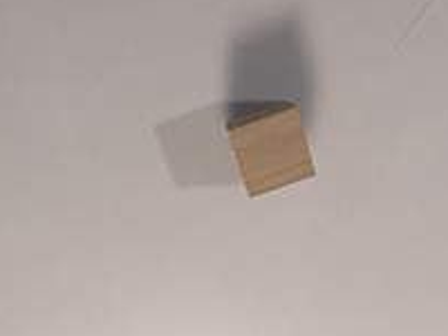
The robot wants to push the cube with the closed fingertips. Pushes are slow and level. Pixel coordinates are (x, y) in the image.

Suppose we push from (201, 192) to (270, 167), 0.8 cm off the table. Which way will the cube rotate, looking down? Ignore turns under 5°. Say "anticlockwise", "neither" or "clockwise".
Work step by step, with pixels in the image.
In the image, it goes mostly right.
The center of mass is at (268, 148).
The push's line passes below the center of mass.
Pushing right, below the center of mass, turns it counterclockwise.
Answer: anticlockwise
